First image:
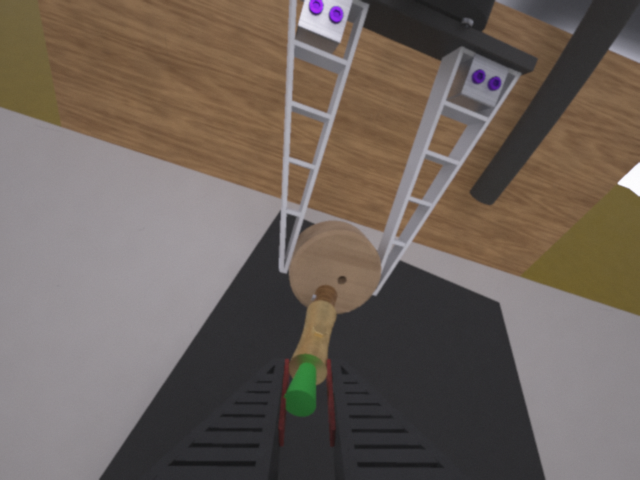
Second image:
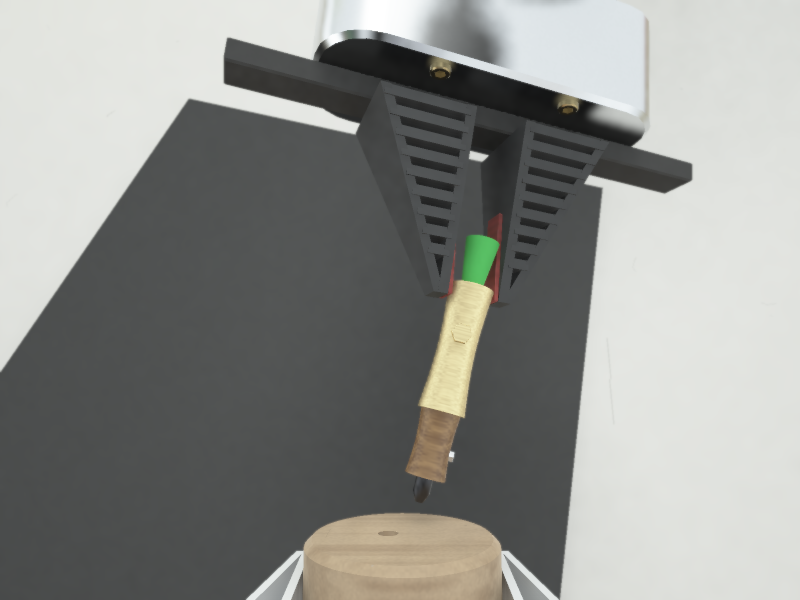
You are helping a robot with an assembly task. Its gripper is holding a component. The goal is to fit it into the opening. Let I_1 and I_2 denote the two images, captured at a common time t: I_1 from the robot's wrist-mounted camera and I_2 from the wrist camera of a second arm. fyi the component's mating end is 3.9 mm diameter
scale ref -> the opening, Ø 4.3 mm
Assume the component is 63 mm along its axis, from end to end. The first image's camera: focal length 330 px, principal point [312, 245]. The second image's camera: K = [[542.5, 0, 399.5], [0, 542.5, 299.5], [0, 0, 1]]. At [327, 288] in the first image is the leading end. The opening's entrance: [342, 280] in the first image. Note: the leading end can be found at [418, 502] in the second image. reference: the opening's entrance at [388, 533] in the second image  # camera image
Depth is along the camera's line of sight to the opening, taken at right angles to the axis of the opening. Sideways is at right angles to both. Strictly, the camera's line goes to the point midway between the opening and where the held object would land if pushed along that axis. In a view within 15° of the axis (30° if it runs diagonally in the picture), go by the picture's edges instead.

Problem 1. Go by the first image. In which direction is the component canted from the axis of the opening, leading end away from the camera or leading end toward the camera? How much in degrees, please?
Away, 6°
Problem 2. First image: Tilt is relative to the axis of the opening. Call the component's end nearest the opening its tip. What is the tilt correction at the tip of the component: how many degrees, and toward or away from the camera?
6° toward the camera
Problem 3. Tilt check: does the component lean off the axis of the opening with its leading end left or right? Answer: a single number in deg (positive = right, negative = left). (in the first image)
14
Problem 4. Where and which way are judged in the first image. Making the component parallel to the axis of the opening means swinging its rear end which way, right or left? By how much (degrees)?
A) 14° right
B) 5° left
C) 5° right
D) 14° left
A
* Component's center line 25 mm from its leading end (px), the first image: [319, 320]
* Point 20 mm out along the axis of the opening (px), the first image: [352, 303]
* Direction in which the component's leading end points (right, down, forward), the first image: [0.16, -0.33, 0.93]
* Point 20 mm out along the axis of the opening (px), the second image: [388, 438]
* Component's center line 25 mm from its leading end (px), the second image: [445, 393]
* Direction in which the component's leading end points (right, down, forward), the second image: [-0.26, 0.94, -0.21]
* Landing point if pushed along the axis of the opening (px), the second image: [418, 529]
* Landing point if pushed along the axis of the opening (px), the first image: [325, 282]
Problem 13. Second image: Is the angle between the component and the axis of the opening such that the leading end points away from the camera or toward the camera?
Toward
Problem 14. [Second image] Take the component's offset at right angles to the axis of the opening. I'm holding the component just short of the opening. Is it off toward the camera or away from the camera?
It's off away from the camera.
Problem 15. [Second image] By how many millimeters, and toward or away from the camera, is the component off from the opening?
2.9 mm away from the camera.
